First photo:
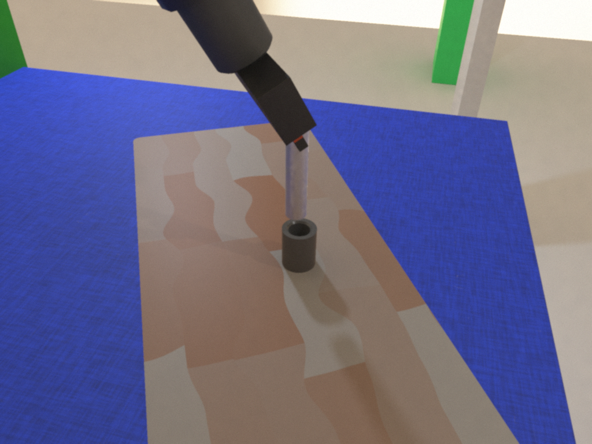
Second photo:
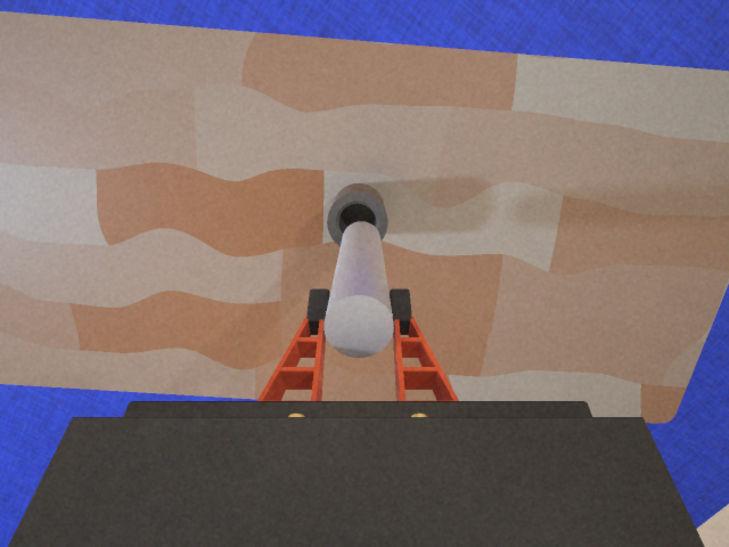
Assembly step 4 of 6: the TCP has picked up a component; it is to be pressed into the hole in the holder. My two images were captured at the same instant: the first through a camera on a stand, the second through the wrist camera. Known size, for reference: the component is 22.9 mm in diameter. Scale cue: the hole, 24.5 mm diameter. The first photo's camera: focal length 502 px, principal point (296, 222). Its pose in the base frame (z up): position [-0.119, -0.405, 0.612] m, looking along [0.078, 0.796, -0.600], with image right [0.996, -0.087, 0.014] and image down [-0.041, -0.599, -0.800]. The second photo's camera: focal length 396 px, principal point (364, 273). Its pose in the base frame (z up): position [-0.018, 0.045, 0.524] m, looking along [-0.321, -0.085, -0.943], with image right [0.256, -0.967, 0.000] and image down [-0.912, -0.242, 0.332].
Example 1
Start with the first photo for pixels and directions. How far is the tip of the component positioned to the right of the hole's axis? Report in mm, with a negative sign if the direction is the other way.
-4.1
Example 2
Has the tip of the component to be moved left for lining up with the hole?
no
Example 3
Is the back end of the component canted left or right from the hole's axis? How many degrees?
0.0°
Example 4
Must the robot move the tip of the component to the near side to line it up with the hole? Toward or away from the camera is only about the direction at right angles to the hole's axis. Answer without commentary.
no
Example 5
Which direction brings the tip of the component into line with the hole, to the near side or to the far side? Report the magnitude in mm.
far side, 4.4 mm
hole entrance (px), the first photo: (299, 228)
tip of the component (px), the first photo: (295, 213)
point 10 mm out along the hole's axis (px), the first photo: (299, 221)
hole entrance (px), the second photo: (357, 223)
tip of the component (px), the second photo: (361, 240)
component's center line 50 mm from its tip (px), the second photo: (360, 266)
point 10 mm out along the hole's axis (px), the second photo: (357, 226)
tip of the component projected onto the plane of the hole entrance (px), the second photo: (361, 231)
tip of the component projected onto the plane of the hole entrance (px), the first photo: (295, 230)
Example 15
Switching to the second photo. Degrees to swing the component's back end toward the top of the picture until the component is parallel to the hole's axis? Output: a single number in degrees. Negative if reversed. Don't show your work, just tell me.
0.0
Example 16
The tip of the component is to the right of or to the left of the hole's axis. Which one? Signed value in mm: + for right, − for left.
2.7
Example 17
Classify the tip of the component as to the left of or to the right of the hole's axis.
right
